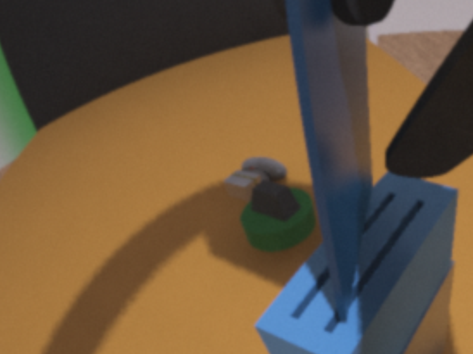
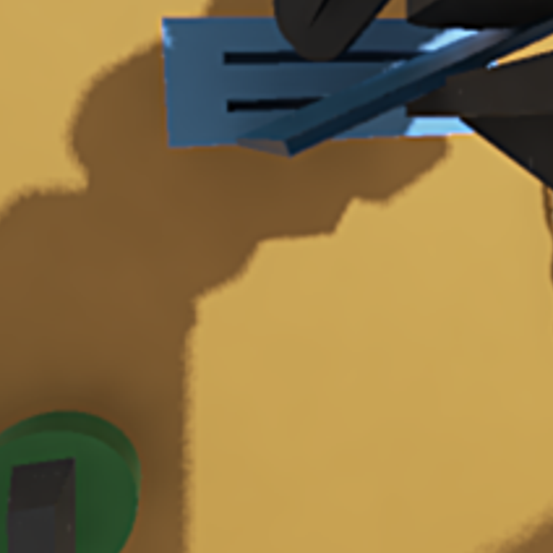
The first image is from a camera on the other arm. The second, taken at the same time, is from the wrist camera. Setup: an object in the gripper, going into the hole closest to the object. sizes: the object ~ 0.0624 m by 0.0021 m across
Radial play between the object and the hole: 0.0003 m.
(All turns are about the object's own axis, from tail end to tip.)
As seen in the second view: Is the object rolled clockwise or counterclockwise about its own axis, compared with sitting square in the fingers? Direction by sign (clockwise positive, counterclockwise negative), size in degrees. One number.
-25
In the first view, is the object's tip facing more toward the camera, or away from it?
Away
